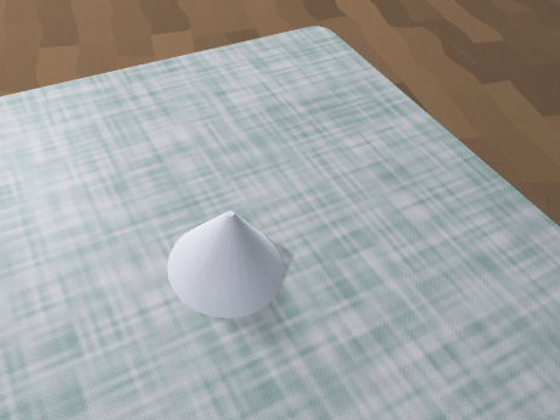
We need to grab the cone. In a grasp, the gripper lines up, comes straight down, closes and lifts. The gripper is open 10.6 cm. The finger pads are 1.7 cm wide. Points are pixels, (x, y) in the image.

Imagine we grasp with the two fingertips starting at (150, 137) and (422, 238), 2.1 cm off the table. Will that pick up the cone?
No.
